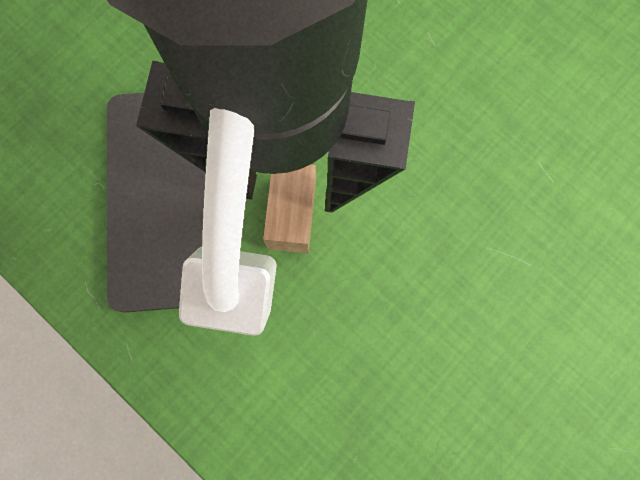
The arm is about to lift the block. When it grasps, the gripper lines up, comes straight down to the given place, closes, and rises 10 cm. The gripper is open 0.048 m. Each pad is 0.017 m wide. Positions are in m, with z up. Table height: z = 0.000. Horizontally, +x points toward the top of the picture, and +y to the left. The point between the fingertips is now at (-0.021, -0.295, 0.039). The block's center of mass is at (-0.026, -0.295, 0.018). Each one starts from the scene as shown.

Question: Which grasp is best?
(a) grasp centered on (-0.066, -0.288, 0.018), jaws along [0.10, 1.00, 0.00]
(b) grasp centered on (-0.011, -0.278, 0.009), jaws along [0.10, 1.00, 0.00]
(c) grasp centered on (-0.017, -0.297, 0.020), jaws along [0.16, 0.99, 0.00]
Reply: (c)
